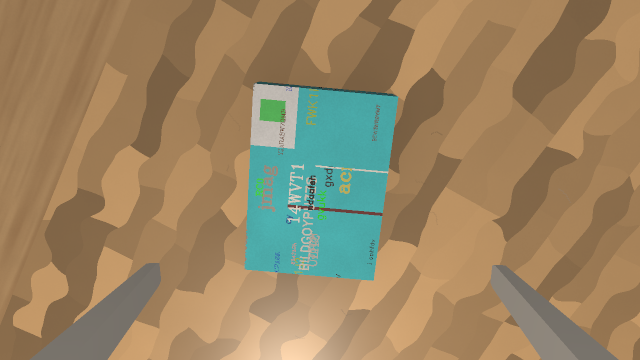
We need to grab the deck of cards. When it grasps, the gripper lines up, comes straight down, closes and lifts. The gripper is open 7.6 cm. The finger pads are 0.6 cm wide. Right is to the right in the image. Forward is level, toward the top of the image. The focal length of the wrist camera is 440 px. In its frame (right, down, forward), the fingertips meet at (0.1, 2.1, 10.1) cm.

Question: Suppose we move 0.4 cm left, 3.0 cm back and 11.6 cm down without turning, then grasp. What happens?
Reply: It's held firmly, and lifts cleanly.
